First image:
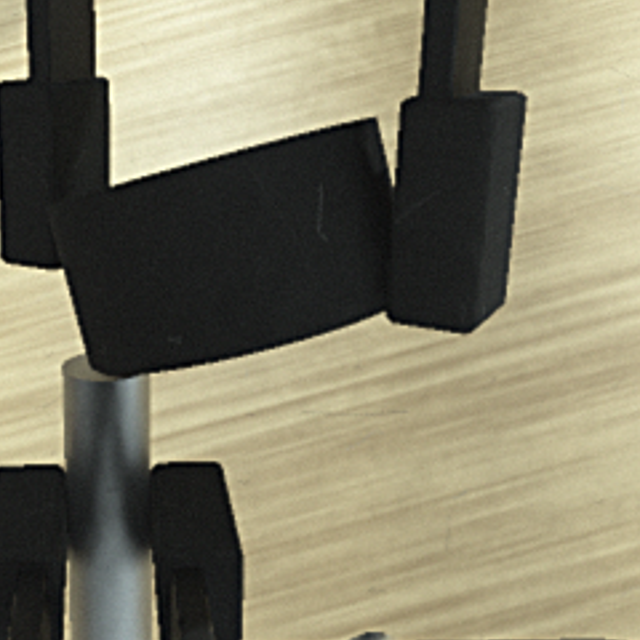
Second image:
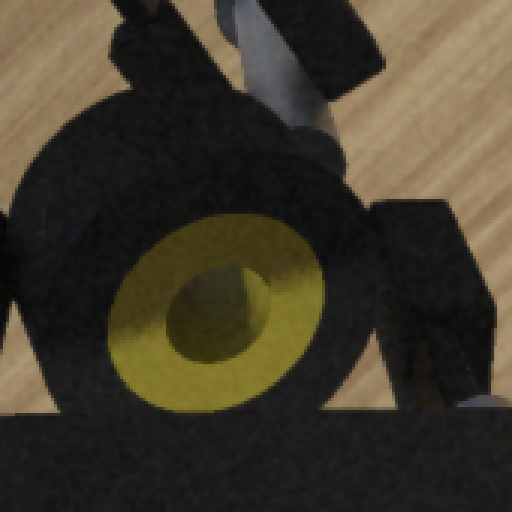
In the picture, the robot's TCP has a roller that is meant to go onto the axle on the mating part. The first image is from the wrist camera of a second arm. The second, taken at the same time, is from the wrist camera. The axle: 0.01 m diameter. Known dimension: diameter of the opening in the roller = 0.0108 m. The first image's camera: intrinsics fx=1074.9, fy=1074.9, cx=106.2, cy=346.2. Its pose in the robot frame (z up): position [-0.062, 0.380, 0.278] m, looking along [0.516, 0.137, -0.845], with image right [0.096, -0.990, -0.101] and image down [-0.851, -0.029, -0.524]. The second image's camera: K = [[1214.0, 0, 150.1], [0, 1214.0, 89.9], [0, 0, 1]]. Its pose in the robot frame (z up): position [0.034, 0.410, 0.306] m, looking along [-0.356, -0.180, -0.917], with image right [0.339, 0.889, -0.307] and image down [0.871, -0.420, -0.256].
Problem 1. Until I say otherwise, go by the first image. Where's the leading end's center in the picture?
(250, 330)
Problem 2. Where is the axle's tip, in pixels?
(106, 365)
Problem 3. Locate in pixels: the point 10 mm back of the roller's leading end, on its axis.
(227, 238)
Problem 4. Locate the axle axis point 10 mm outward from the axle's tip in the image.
(104, 279)
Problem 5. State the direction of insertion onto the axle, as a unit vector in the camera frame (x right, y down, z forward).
[0.02, 0.95, 0.32]
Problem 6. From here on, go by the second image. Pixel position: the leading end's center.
(161, 227)
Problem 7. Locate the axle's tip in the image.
(302, 167)
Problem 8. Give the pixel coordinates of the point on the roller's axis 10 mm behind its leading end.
(191, 273)
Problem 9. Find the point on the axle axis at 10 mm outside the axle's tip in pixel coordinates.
(311, 208)
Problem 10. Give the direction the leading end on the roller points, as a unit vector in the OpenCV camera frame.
[-0.30, -0.37, 0.88]
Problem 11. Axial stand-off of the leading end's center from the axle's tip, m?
0.0056 m
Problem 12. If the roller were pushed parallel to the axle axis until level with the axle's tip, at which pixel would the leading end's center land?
(161, 204)
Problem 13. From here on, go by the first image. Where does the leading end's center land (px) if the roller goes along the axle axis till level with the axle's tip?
(249, 379)
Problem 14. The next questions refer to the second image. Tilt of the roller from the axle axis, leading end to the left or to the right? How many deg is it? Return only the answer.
18.2° left
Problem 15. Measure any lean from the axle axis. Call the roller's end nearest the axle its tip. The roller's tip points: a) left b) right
a
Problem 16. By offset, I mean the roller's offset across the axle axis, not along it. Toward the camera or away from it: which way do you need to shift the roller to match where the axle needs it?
Toward
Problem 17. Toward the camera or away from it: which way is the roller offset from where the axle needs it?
Away
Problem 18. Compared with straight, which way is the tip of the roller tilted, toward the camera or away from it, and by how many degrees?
Toward the camera, 3.8°
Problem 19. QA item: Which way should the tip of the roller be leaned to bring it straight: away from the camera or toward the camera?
The tip should be leaned 3.8° away from the camera.
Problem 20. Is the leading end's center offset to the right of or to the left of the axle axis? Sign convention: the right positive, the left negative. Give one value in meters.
-0.0160
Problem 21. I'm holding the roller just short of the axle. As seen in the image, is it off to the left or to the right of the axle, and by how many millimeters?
To the left, 16.0 mm
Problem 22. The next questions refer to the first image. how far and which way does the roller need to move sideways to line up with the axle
15.7 mm left
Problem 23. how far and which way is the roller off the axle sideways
15.7 mm right
